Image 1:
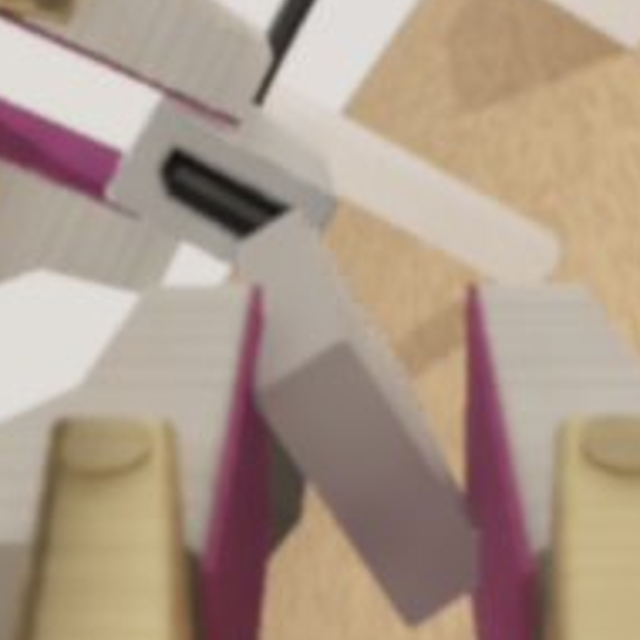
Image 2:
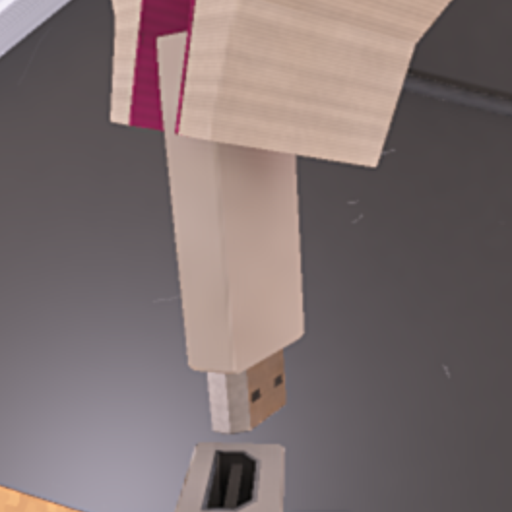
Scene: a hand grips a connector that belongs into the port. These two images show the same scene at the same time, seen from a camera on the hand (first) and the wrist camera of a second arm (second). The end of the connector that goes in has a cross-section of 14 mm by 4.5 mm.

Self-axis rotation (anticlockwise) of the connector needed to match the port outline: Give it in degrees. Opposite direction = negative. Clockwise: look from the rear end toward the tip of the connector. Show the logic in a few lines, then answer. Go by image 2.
Across its tip, its midline runs from [240, 413] to [269, 417]
Matched to the port, that would run from [238, 416] to [271, 414]
So it's rolled about 27° clockwise
Final answer: 27
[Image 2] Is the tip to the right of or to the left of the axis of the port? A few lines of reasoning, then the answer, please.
Tip at [255, 415], port at [233, 479]
Gap along the axis ≈ 3.5 mm
Pushed straight in, it lands at [254, 439]
Its miss has a component of 20.8 px to the right
Scale that way ≈ 7.75 px/mm
Offset = 20.8 / 7.75 = 2.7 mm
Final answer: Right
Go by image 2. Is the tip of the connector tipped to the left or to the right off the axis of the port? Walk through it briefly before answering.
Tip at [255, 415]
30 mm back along its center line: [238, 188]
If it were straight, that would be at [256, 187]
The difference has a component of 18.5 px to the left
At about 8.17 px/mm, that's 18.5 / 8.17 = 2.3 mm
Its rear end leans asin(2.3 / 30) = 4° that way, so its tip points to the right
Final answer: Right
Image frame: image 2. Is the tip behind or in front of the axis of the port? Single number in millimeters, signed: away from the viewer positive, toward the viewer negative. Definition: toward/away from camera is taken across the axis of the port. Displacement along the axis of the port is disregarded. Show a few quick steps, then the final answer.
Image 2: tip at [255, 415], port at [233, 479]
Image 1: tip at [312, 281], port at [222, 199]
Let g be the gap along the axis, d the offset away from image 2's camera, and s the offset to the right in image 2
s ≈ 2.7 mm
In image 2 it looks 8.5 mm out along the axis: 0.89 g + 0.46 d - 0.01 s = 8.5
In image 1 it looks 10.0 mm across the axis (right is positive): 0.94 d - 0.35 s = 10.0
Solving: g = 3.6 mm, d = 11.6 mm
Final answer: 11.6
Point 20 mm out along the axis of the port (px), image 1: [215, 261]
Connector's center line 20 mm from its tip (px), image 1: [333, 346]
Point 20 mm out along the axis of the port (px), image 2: [233, 318]
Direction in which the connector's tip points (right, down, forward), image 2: [0.08, 0.95, 0.29]
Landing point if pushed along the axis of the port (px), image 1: [311, 270]
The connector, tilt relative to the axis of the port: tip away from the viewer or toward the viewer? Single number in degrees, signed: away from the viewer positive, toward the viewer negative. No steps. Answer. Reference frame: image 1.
4
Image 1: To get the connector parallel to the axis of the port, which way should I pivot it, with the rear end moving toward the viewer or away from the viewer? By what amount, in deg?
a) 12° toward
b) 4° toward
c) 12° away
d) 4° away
d
